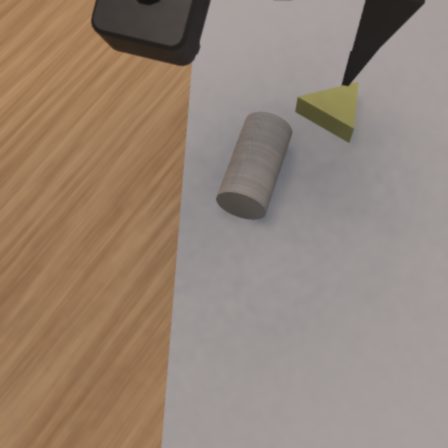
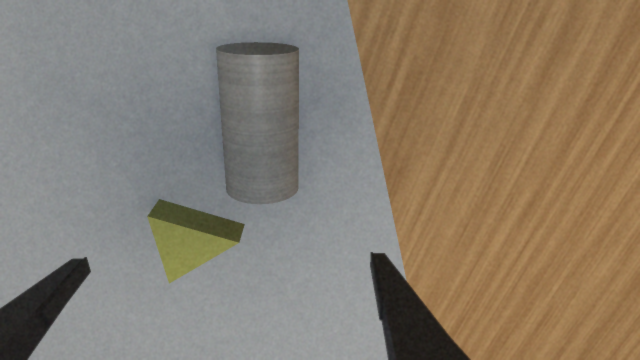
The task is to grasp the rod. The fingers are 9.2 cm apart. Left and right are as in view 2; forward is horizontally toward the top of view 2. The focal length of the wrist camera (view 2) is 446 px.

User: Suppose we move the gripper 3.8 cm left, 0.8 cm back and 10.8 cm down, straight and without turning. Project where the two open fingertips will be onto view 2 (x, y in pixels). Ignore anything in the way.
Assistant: (114, 161) and (280, 158)

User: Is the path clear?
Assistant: No.
